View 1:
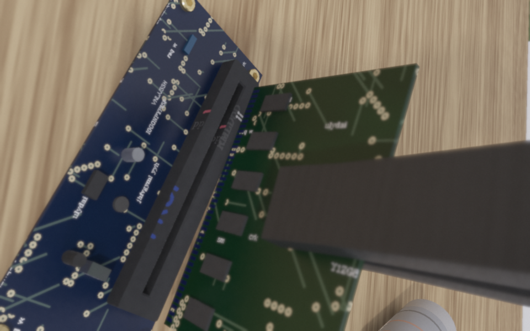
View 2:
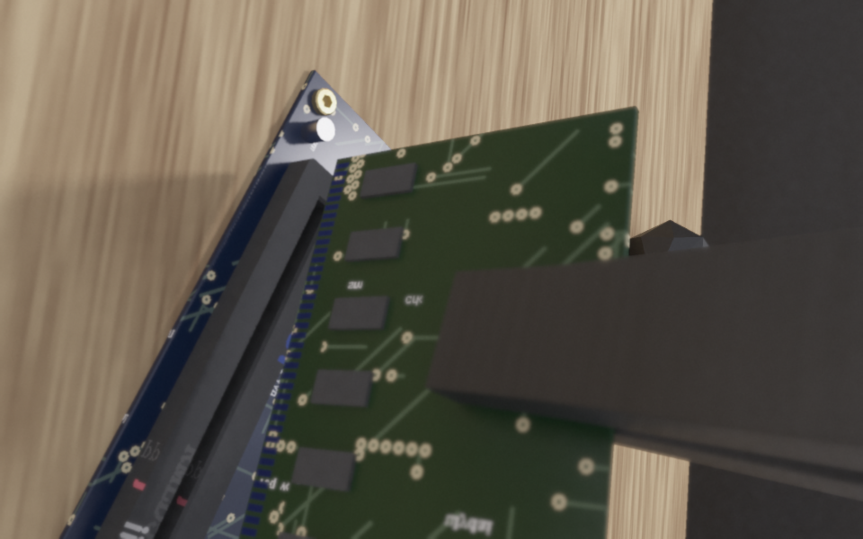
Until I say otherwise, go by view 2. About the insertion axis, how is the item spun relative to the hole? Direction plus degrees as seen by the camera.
CCW 8°
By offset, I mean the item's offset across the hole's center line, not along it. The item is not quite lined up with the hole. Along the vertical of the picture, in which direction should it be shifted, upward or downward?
Downward
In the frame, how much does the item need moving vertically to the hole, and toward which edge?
7.3 mm, toward the bottom edge
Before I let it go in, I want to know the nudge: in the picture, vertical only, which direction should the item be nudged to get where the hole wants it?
Down
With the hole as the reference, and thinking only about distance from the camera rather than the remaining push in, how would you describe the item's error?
Further from the camera than the target
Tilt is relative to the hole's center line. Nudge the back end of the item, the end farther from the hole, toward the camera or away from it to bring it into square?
Toward the camera
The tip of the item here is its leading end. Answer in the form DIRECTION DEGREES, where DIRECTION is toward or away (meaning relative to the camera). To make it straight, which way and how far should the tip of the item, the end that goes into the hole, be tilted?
away 8
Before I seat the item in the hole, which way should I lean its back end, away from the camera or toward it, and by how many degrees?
Toward the camera, by 8 degrees.
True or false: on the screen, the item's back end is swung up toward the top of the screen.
True
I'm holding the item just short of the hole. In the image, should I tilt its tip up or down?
Up
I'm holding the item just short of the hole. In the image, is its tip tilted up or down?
Down
